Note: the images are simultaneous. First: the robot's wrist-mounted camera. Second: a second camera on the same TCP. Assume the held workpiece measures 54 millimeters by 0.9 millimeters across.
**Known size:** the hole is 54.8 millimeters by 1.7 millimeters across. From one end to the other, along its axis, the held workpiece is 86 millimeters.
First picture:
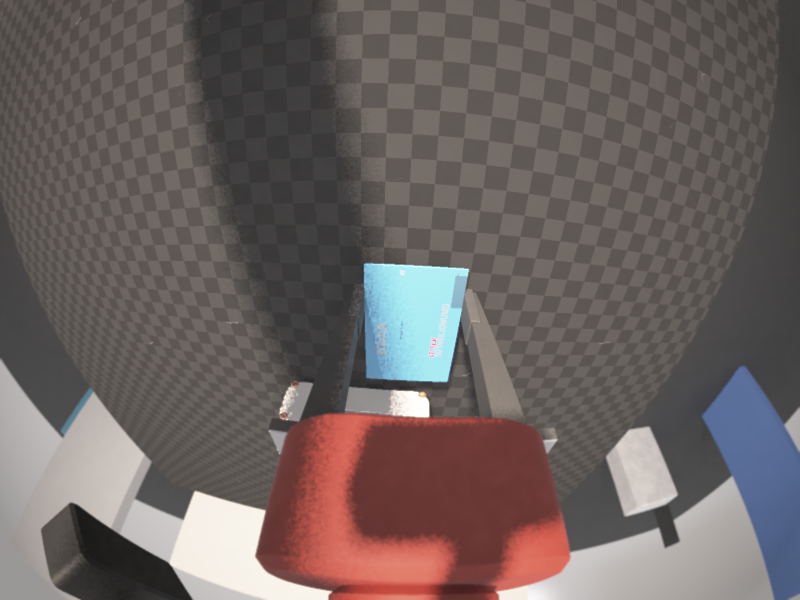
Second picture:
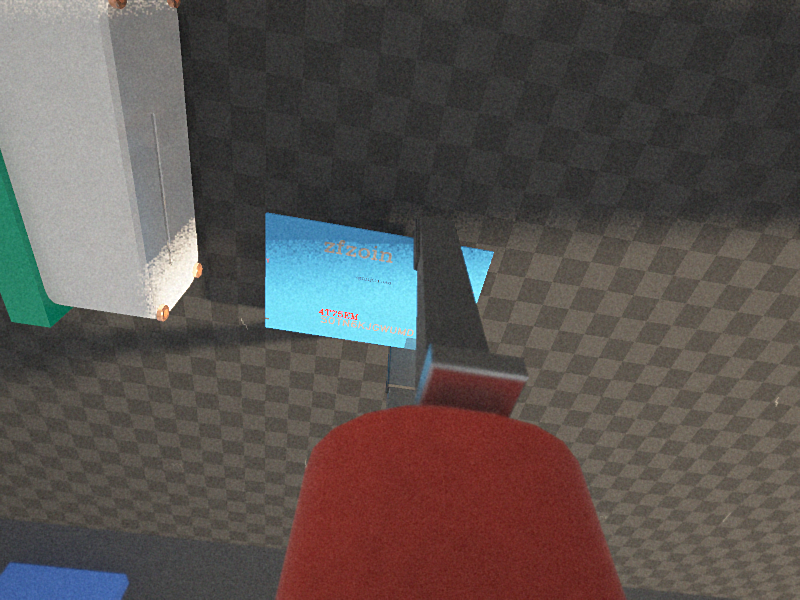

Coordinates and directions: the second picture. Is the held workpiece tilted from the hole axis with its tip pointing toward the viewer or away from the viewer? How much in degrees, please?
0 deg
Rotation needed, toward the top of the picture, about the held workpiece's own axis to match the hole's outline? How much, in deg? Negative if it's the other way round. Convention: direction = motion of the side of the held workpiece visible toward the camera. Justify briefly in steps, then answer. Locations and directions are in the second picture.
Across its tip, its midline runs from (265, 323) to (265, 216)
Matched to the hole, that would run from (265, 324) to (266, 215)
So it's rolled about 1° toward the bottom of the picture
Answer: +1
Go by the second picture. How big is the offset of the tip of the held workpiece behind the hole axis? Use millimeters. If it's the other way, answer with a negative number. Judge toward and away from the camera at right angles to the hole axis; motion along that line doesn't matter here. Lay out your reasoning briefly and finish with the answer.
The second picture: tip at (265, 274), hole at (163, 196)
The first picture: tip at (407, 379), hole at (365, 412)
Let g be the gap along the axis, d the offset away from the second picture's camera, and s the offset downward in the second picture
s ≈ 22.2 mm
In the second picture it looks 38.3 mm out along the axis: 0.91 g + 0.42 d - 0.03 s = 38.3
In the first picture it looks 28.9 mm across the axis (right is positive): 0.63 d + 0.78 s = 28.9
Solving: g = 34.3 mm, d = 18.4 mm
Answer: +18.4
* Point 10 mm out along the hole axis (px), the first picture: (364, 404)
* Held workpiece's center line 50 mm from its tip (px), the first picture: (412, 321)
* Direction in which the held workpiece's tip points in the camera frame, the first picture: [-0.04, 0.82, 0.57]
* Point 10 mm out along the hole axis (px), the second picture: (192, 201)
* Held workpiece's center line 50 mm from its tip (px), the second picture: (389, 294)
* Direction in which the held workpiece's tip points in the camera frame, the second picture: [-0.98, -0.16, -0.08]
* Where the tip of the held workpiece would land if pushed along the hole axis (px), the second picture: (177, 260)
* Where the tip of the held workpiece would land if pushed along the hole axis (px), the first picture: (404, 410)
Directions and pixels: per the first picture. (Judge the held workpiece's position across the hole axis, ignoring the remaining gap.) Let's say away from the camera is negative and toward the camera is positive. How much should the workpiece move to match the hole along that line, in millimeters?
+3.3 mm
